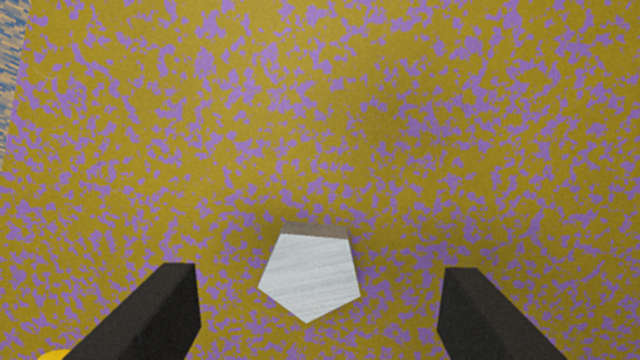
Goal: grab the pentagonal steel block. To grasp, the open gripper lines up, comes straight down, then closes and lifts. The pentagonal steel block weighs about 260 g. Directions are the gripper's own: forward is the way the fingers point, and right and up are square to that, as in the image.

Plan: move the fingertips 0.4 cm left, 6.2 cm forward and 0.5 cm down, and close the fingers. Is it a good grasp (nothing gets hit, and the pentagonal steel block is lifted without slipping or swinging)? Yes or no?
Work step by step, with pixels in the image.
Open fingertips: [239, 227] and [386, 230]
Their height above the table: 1.3 cm
Way in: clear.
The fingers overlap it by 0.4 cm from their tips.
Width at the pads: 3.9 cm
Once gripped, the pads press on it about 20° from head-on.
Weight: about 260 g
Center of mass: [311, 268], 2.0 cm horizontally from the middle of where it's gripped
The pads can hold that.
Answer: Yes
